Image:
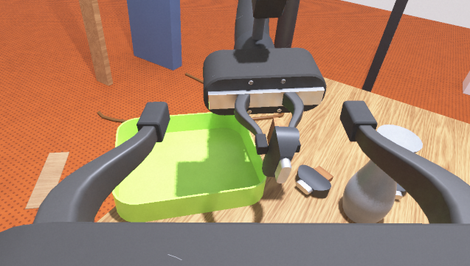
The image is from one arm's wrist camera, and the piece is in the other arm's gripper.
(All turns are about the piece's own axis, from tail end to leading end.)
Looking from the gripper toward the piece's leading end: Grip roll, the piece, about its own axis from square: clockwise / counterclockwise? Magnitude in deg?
7° counterclockwise
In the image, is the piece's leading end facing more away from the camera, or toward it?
Toward
